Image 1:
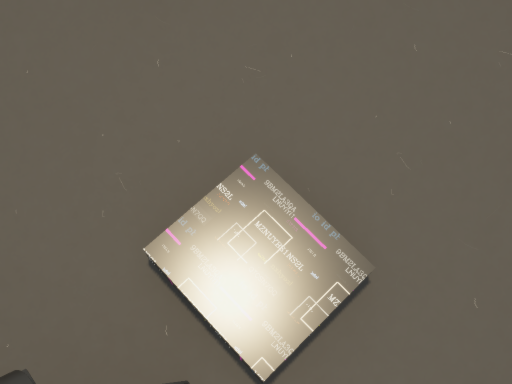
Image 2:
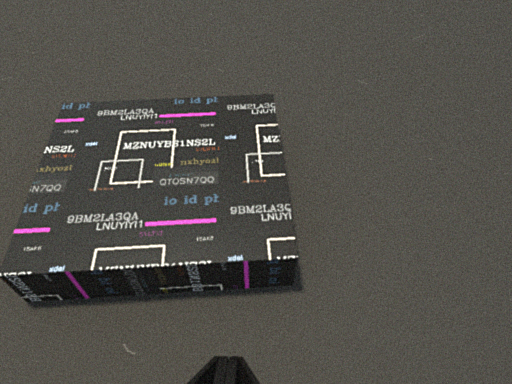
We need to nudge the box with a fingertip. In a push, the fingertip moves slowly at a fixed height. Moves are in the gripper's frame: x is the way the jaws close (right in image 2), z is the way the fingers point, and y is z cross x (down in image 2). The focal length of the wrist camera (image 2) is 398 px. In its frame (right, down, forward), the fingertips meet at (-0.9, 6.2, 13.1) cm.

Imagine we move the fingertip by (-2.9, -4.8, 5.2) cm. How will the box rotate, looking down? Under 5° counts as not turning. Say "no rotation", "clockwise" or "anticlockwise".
no rotation
